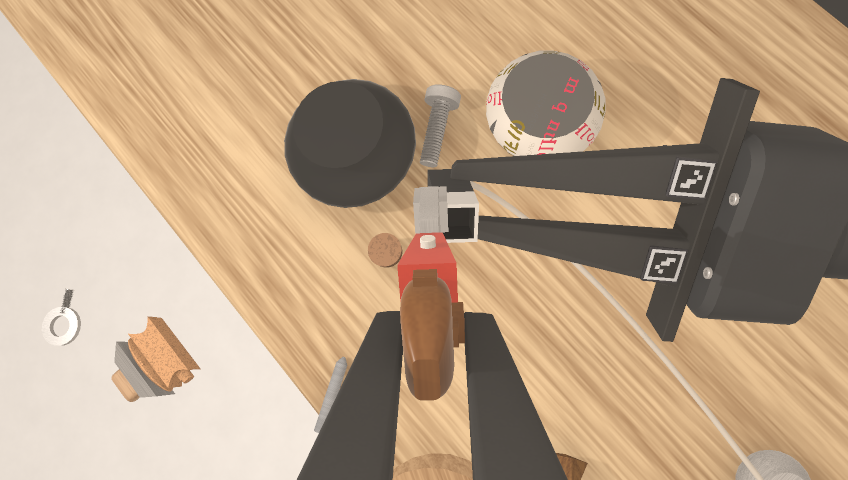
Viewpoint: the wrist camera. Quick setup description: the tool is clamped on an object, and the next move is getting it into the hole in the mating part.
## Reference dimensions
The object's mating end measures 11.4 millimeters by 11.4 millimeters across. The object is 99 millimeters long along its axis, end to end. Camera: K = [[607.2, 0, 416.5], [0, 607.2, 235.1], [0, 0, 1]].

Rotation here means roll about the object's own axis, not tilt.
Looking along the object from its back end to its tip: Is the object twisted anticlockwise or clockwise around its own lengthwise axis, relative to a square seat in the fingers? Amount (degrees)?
anticlockwise, 3°
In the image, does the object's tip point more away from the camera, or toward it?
away
